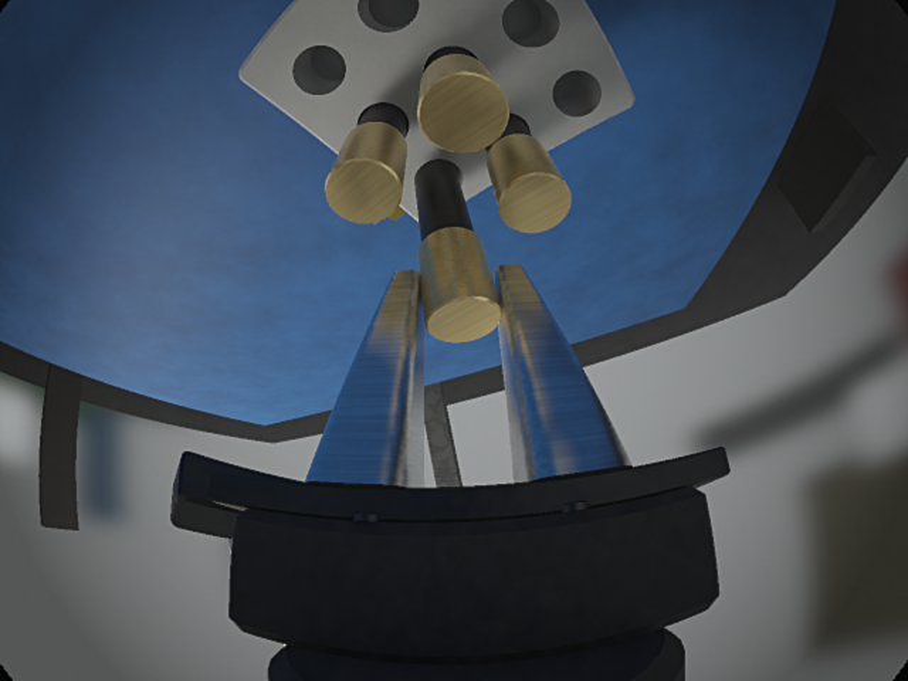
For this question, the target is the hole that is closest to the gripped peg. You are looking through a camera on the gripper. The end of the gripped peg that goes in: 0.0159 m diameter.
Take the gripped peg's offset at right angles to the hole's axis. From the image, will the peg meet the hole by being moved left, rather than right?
No
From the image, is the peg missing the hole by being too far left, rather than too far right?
Yes
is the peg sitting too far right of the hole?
no
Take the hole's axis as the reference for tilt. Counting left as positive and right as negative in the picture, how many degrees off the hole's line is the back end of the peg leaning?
-5°
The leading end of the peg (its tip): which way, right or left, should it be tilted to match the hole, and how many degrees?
Right, 5°
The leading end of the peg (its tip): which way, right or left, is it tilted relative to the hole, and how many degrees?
Left, 5°
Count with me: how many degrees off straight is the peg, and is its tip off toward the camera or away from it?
2 degrees, toward the camera.
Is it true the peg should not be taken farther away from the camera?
No
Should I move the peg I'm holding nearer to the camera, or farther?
I should move it farther.
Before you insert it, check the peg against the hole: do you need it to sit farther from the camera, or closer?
Farther
